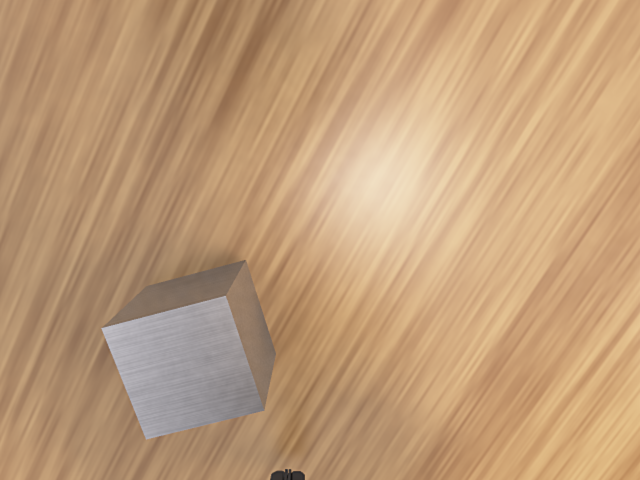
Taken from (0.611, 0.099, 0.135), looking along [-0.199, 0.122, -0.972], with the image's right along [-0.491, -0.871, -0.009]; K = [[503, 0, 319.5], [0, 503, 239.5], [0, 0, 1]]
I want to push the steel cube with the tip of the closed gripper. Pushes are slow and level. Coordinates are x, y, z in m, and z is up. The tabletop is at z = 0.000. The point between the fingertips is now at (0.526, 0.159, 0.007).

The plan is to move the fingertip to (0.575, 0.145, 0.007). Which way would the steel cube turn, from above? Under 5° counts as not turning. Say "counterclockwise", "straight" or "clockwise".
counterclockwise
